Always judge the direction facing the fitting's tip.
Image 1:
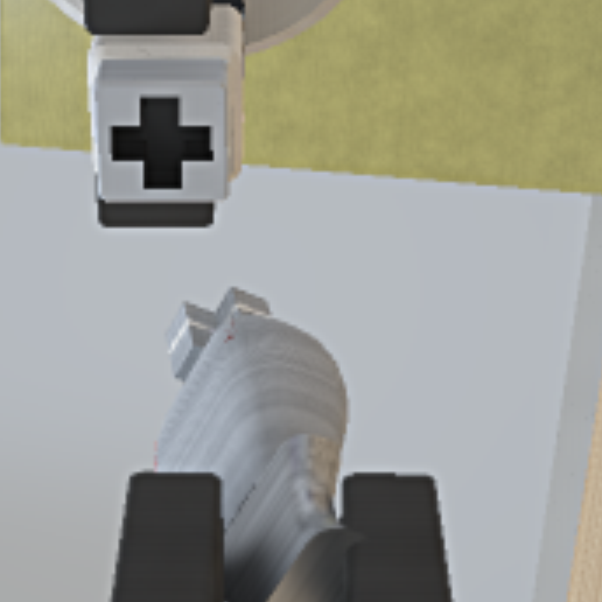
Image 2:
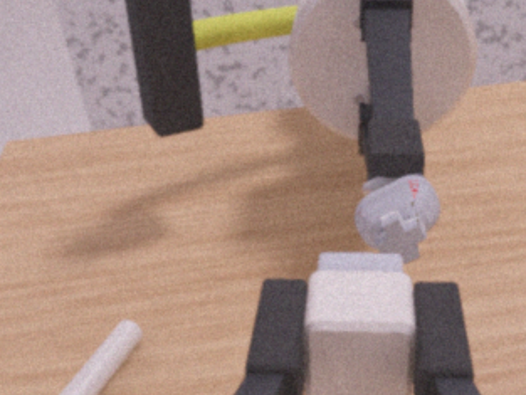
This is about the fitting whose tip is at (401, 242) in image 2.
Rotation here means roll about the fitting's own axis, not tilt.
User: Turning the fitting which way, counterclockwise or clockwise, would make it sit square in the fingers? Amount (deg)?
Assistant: Clockwise, 29°
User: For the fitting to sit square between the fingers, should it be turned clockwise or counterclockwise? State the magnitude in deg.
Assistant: Clockwise, 29°
